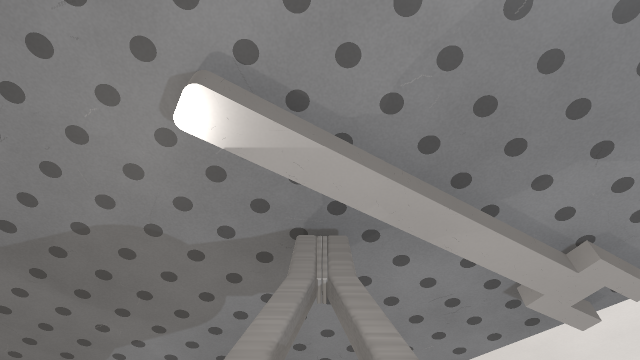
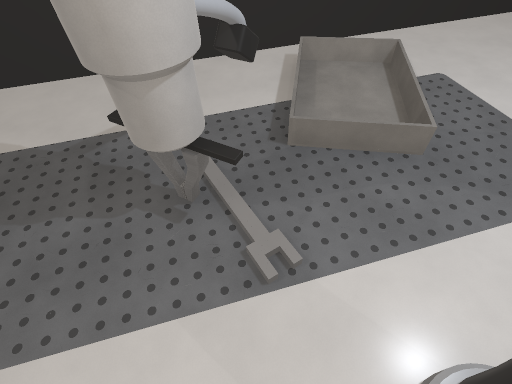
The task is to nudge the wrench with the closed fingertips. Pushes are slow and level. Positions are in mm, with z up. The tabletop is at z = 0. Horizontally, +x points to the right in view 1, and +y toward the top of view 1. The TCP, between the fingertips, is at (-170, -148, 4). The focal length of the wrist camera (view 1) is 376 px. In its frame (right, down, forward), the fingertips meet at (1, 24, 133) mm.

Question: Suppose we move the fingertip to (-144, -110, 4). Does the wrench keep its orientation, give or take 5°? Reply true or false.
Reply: false
